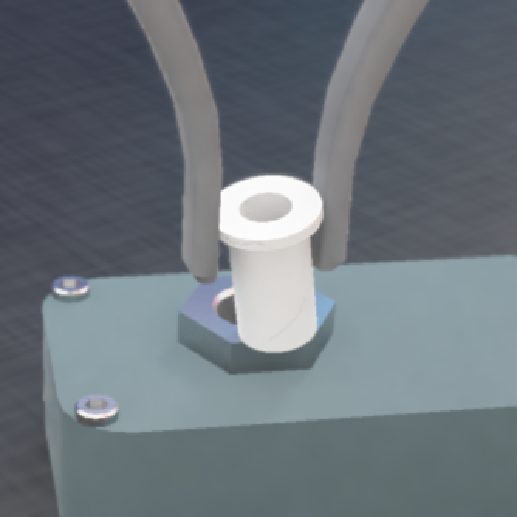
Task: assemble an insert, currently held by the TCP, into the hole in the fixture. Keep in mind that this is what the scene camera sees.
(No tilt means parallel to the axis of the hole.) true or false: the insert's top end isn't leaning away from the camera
true
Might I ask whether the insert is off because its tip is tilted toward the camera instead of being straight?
No
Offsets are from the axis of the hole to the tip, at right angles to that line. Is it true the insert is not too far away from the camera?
Yes
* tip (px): (277, 327)
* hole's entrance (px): (257, 306)
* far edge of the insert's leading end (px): (277, 303)
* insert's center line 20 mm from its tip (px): (267, 225)
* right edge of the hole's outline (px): (298, 308)
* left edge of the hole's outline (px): (216, 304)
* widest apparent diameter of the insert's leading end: 78 px
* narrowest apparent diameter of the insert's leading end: 48 px
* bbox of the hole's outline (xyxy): [216, 287, 298, 326]
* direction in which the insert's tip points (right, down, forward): [0.11, 0.78, 0.61]
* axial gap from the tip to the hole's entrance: 1 mm
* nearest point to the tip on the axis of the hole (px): (258, 298)
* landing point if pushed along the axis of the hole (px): (277, 335)
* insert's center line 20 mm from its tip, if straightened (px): (284, 214)
